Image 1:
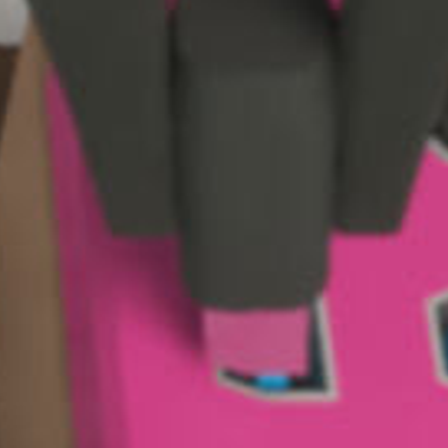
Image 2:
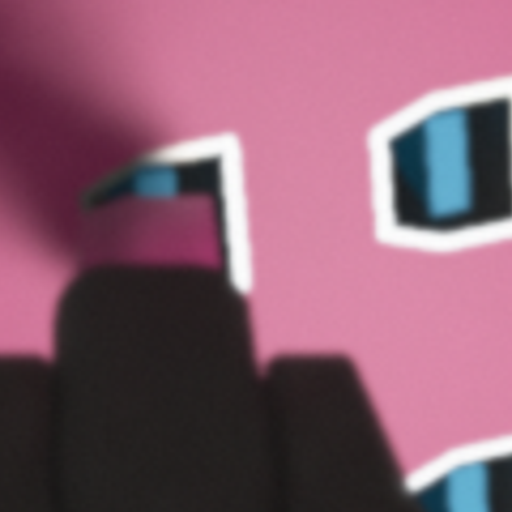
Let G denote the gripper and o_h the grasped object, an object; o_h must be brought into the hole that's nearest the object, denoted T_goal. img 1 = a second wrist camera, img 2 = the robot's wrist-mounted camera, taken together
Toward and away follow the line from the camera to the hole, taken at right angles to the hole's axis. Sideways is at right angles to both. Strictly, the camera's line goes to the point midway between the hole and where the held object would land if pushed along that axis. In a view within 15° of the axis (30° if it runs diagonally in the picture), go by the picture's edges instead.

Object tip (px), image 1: (255,329)
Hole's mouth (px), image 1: (271,341)
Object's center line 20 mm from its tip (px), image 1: (254,180)
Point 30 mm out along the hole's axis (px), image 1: (376,139)
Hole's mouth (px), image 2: (163,229)
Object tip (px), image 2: (144,259)
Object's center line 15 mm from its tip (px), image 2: (153,389)
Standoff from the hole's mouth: 2.4 mm
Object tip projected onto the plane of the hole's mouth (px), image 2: (133,238)
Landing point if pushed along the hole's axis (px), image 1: (248,343)
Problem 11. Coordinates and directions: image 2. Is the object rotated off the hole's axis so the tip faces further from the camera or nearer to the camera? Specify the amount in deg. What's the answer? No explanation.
8.7° further
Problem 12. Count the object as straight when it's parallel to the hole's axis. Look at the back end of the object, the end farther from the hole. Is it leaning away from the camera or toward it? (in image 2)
Toward it
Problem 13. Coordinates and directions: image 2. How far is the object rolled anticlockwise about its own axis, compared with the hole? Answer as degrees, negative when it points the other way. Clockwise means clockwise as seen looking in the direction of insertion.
-6.4
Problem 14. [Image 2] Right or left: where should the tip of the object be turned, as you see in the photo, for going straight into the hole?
left
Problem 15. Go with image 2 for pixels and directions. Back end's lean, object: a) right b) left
b
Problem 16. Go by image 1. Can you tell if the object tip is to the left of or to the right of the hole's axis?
Left
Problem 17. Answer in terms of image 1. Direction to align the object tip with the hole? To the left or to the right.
Right
